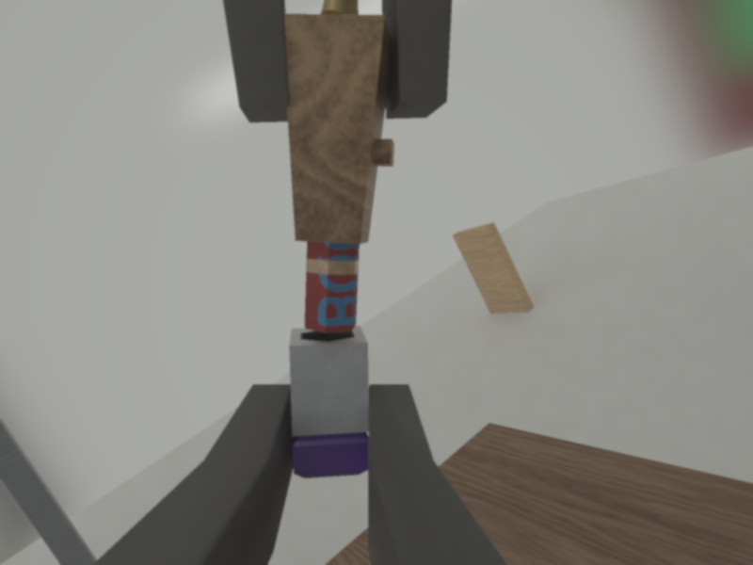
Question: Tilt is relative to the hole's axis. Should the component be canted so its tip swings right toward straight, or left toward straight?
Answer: Right
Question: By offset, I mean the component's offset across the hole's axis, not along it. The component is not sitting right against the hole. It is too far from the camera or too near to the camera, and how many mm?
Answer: Too near to the camera, by 5 mm.
